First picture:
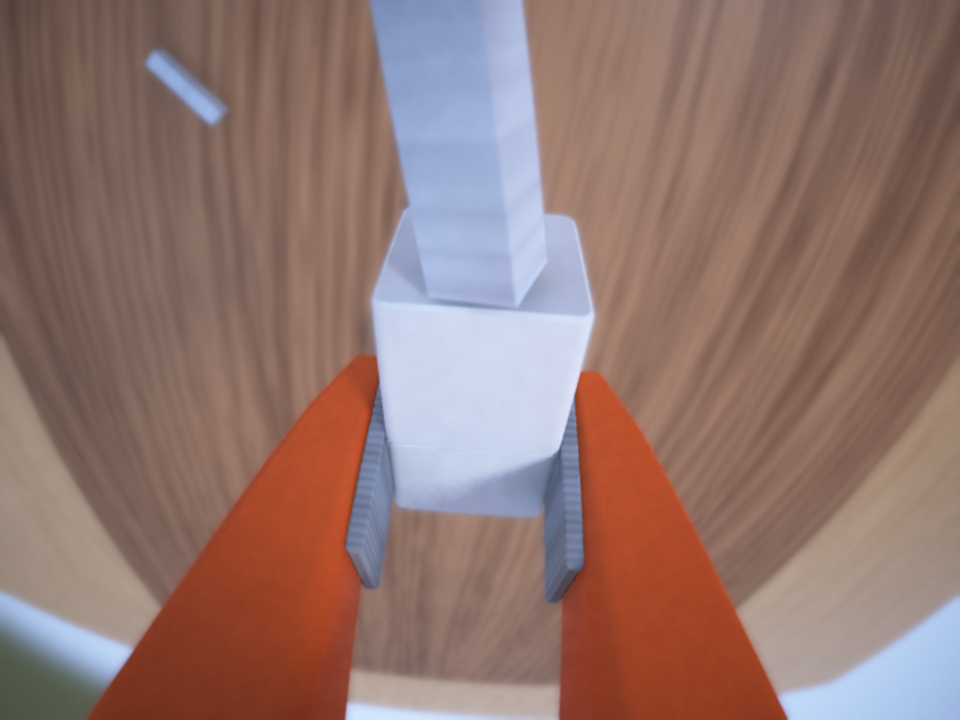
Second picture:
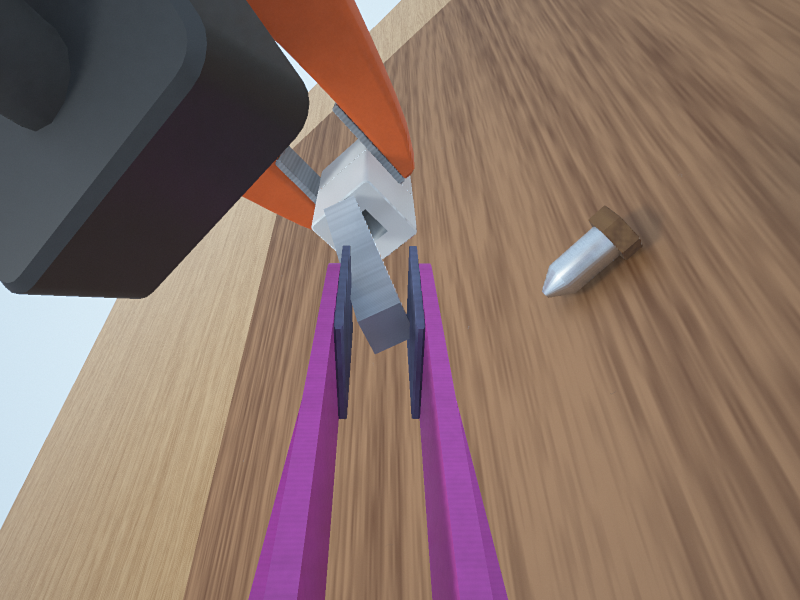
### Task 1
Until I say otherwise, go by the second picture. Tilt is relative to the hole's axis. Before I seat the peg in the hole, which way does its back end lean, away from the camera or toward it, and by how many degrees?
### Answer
Toward the camera, by 5 degrees.

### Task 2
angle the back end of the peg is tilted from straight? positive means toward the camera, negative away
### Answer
+5°

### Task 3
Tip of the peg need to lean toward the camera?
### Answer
Yes

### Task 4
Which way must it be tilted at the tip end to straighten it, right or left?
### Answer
right

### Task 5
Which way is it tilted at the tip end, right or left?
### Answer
left

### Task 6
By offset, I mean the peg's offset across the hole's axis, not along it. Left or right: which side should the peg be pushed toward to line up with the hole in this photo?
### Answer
right

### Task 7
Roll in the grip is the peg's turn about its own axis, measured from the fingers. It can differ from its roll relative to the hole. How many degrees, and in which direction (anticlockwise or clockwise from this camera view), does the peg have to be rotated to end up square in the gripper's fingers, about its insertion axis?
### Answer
22°, clockwise

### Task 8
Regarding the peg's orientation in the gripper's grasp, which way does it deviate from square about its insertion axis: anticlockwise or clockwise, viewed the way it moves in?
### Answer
Anticlockwise

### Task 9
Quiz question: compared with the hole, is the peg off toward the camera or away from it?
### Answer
Toward it

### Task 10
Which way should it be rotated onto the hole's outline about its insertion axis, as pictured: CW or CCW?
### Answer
CCW
